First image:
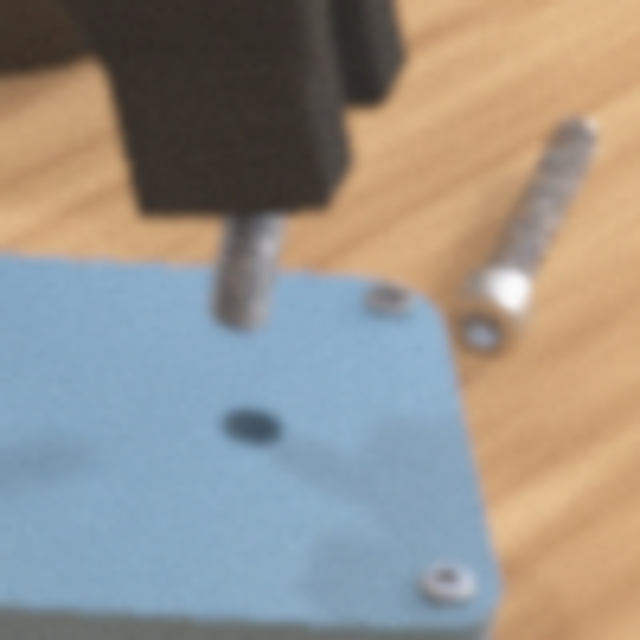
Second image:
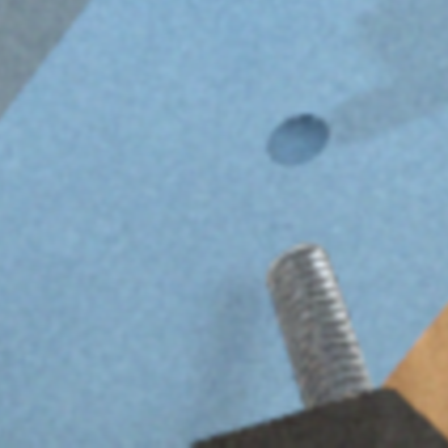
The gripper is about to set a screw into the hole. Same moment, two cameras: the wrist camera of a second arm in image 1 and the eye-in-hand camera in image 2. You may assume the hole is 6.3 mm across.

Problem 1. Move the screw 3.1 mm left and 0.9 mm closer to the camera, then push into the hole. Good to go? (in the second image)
No. That move goes the wrong way. Tilt the screw's tail end 3° left and 3° closer to the camera, pivoting on its tip. Move the screw 3.1 mm right and 0.9 mm closer to the camera. Then push it straight in.
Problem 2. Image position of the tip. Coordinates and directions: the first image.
(237, 314)
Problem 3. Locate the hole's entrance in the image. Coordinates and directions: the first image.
(252, 427)
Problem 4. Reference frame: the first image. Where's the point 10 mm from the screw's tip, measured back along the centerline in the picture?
(252, 229)
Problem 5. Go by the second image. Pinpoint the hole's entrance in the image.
(298, 140)
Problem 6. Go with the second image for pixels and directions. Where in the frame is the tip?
(296, 265)
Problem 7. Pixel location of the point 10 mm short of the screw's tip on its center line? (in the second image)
(331, 375)
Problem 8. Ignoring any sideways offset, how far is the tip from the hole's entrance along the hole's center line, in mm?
11.8 mm
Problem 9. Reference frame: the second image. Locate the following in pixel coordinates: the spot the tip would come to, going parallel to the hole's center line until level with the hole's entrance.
(269, 158)
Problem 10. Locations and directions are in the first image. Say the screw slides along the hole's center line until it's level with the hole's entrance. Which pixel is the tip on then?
(220, 416)
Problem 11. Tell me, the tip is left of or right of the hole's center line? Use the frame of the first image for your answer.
Left
